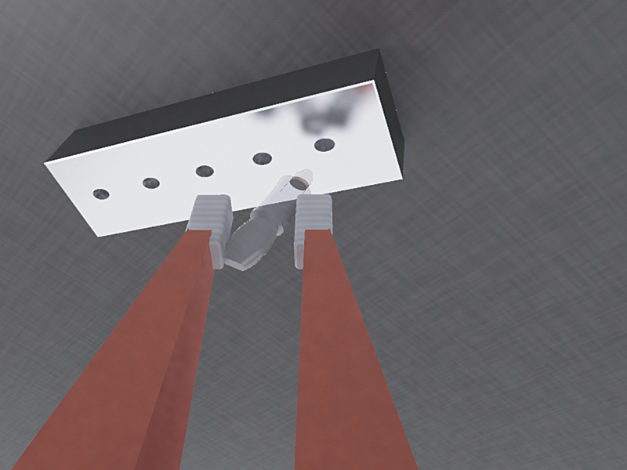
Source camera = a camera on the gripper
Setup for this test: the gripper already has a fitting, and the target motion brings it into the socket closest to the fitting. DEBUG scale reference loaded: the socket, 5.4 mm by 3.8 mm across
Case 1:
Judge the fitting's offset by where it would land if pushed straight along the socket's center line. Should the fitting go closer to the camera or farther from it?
Closer

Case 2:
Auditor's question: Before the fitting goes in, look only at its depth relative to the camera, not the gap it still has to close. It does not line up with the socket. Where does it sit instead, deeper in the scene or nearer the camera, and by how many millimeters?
Deeper in the scene, 2.8 mm

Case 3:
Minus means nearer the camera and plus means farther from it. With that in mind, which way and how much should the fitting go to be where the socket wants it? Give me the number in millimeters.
-2.8 mm

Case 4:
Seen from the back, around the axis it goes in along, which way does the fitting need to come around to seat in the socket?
Counterclockwise

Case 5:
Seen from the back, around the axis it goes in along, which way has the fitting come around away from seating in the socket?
Clockwise

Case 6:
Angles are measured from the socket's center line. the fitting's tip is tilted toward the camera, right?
yes

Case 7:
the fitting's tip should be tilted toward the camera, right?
no

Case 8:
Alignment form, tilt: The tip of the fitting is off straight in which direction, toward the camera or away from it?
The tip is off straight by 11.3° toward the camera.

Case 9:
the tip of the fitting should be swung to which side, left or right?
left

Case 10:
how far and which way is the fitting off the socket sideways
1.9 mm left

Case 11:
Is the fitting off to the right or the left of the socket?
It's off to the left.

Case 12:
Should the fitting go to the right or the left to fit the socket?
It should go to the right.
